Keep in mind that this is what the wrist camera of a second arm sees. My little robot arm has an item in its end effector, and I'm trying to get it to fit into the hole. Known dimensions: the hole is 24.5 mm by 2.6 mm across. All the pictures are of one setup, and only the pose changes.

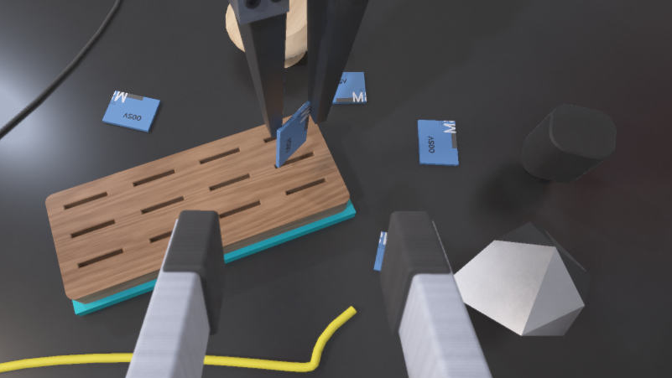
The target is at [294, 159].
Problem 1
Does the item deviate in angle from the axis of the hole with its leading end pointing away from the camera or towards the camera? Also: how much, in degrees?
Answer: 4.9° towards
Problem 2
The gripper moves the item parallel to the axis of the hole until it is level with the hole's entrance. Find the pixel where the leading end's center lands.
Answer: [290, 164]
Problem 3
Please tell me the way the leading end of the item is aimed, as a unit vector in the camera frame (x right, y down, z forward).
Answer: [-0.04, 0.40, 0.92]

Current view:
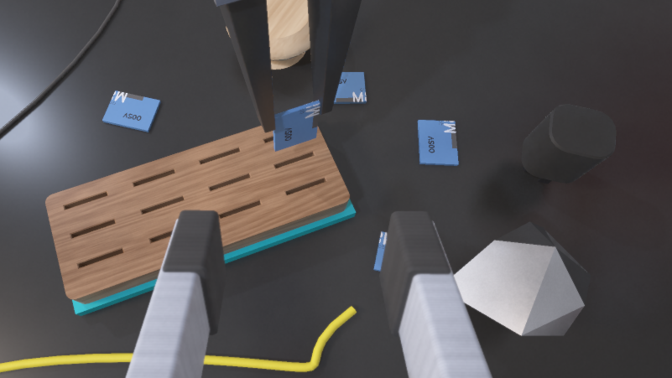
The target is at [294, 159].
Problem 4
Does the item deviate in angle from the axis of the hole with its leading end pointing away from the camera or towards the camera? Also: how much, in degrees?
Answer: 0.0°
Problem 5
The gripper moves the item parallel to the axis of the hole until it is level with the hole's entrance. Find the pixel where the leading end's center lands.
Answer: [294, 159]
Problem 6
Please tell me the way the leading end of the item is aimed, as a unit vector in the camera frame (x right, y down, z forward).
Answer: [0.00, 0.32, 0.95]

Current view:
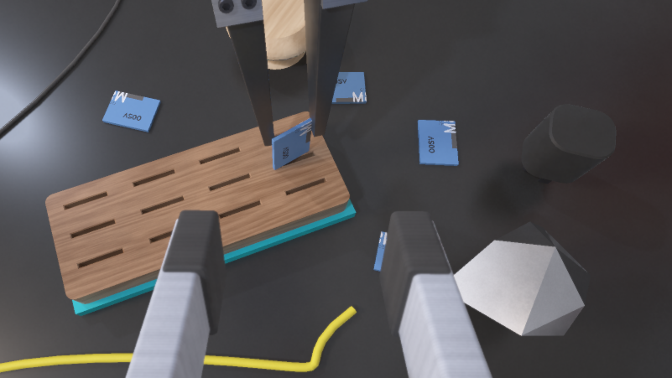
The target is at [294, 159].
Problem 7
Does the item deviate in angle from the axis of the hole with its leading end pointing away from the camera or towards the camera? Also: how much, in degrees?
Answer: 0.3° towards
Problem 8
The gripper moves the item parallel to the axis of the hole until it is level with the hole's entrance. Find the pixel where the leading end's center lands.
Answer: [291, 159]
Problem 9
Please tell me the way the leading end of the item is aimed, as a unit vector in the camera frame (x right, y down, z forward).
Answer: [-0.01, 0.32, 0.95]

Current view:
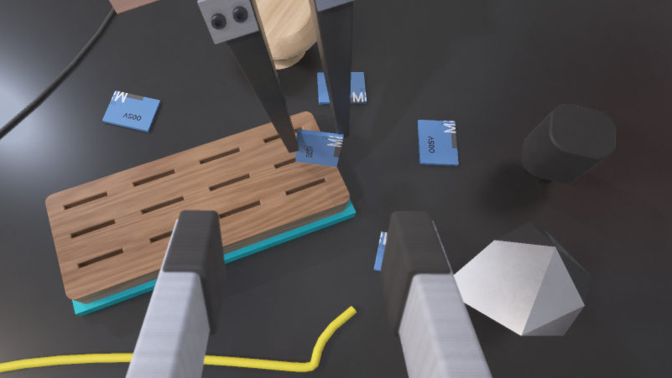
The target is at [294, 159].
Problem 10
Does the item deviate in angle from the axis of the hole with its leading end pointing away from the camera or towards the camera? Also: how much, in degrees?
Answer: 0.1° away
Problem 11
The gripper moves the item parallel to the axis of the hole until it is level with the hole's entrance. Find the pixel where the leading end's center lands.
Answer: [315, 164]
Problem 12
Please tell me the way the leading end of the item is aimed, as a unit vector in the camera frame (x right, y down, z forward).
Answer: [0.00, 0.32, 0.95]
